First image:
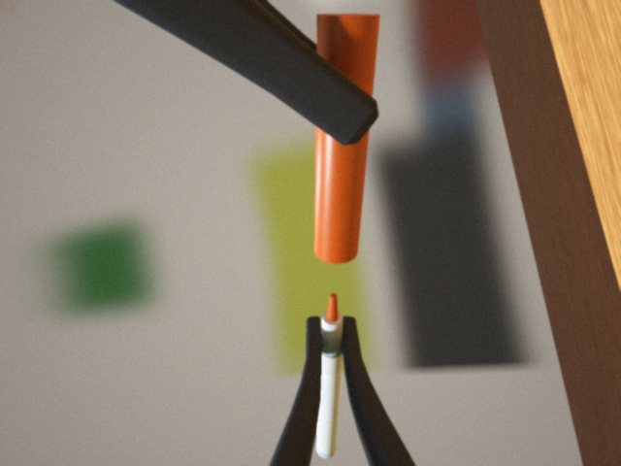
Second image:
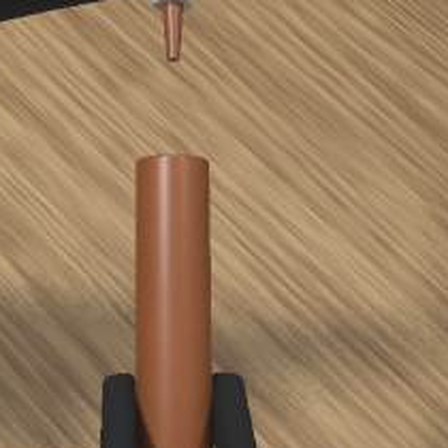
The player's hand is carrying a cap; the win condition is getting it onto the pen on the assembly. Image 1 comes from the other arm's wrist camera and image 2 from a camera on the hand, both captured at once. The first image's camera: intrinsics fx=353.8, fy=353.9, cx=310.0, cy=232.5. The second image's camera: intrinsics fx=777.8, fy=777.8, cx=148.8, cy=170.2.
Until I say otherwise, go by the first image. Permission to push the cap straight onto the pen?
Yes. It's lined up and straight, so guide it straight on.
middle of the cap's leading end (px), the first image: [336, 251]
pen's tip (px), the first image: [333, 295]
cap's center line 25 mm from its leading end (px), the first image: [340, 160]
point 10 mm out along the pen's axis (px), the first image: [334, 268]
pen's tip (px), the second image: [173, 59]
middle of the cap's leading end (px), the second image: [172, 160]
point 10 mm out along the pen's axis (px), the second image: [174, 122]
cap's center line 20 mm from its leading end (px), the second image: [173, 293]
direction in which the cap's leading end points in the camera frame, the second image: [0.00, -0.99, 0.16]
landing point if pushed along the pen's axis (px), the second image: [171, 60]
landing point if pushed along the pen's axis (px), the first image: [333, 296]
